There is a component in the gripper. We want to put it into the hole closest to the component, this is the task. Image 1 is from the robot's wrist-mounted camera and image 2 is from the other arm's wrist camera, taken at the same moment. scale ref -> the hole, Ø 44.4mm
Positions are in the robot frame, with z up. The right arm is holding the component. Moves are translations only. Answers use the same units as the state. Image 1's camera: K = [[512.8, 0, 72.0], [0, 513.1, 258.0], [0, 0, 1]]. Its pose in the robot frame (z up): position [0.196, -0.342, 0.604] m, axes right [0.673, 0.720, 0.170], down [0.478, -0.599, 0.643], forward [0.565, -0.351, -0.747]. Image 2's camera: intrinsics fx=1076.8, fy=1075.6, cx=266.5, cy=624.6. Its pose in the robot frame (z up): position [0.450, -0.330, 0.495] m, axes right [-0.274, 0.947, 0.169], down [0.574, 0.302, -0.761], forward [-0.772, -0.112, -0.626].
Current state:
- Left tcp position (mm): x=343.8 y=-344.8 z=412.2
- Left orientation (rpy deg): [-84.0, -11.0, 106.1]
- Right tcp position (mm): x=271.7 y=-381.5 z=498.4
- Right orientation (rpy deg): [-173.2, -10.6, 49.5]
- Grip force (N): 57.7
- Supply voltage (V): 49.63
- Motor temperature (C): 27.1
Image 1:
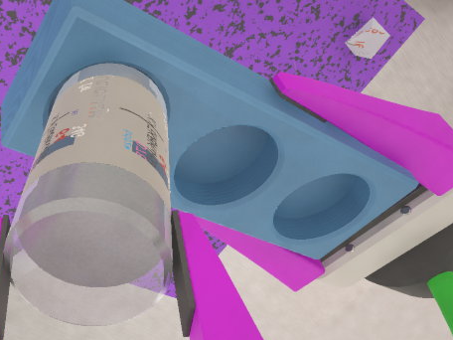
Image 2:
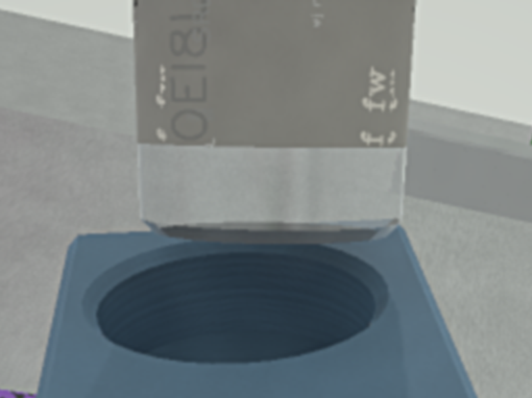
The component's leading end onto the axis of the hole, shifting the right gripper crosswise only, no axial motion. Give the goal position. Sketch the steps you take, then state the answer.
Now at x=271.7 y=-381.5 z=498.4
Move by x=5.3 y=-4.4 z=-1.2
x: 271.7 + 5.3 = 277.0
y: -381.5 - 4.4 = -385.9
z: 498.4 - 1.2 = 497.2
Final answer: x=277.0 y=-385.9 z=497.2
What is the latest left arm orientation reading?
[-84.0, -11.0, 106.1]
